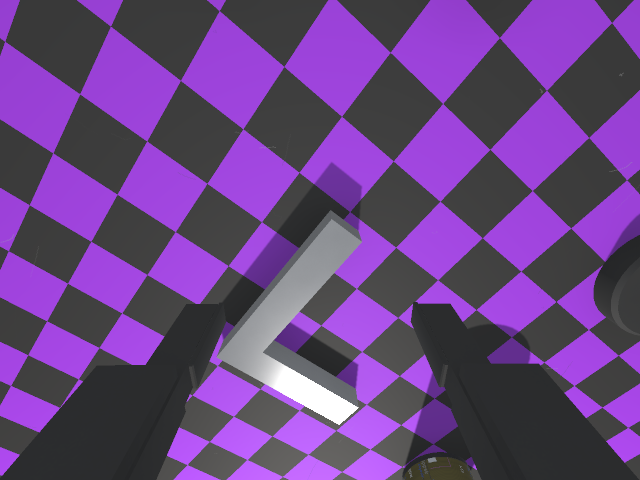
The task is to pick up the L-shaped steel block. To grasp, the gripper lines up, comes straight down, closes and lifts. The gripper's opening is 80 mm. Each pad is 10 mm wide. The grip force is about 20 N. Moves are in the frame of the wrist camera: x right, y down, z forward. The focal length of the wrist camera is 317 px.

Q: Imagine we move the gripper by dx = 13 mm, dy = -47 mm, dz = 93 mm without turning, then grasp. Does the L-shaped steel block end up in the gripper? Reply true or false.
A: false

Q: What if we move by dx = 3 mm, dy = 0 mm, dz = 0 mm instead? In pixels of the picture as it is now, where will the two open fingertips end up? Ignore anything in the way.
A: (231, 312) and (418, 311)

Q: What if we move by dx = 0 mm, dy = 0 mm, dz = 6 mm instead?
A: (228, 309) and (407, 308)

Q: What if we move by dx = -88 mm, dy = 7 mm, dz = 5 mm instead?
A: (28, 324) and (210, 324)

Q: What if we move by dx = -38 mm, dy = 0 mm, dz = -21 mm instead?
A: (101, 325) and (323, 324)
